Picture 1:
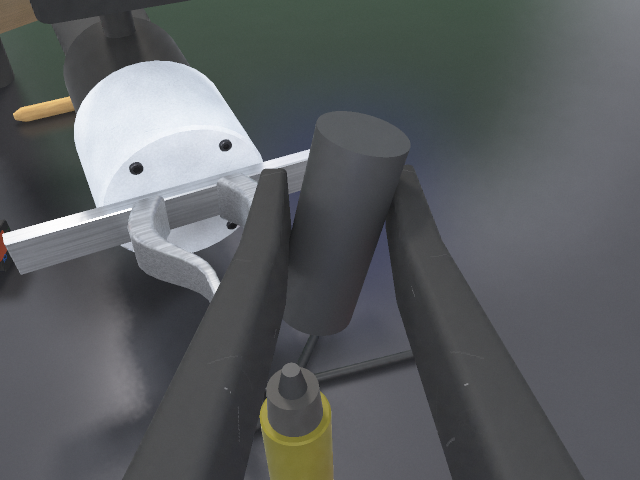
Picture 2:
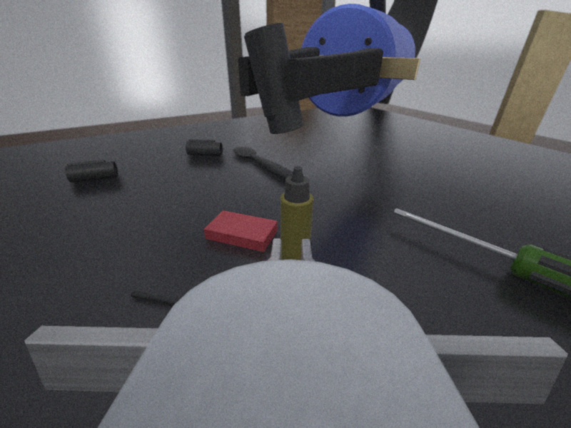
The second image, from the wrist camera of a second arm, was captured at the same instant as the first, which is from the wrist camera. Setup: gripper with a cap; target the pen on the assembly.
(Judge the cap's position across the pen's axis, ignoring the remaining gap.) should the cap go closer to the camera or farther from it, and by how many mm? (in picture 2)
closer to the camera, 2.0 mm
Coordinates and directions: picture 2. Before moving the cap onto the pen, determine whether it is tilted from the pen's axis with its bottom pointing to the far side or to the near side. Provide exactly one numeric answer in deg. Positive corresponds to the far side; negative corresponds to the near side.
-4
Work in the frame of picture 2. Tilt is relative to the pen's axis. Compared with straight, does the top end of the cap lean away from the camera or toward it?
away
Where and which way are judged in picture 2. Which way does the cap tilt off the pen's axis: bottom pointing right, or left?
Right
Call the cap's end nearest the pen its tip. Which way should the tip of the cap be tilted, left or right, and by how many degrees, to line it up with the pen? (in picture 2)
Left, 14 degrees
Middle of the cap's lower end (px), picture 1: [313, 308]
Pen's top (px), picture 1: [290, 369]
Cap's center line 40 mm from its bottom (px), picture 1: [357, 156]
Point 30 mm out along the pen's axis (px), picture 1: [281, 283]
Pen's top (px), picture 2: [297, 168]
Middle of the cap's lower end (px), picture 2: [286, 128]
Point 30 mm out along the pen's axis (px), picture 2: [299, 111]
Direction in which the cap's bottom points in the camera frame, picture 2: [0.23, 0.86, 0.45]
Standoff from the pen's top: 20.8 mm
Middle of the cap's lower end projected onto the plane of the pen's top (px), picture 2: [286, 166]
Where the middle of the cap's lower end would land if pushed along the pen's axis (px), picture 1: [317, 365]
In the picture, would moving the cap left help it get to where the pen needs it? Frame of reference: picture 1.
Yes
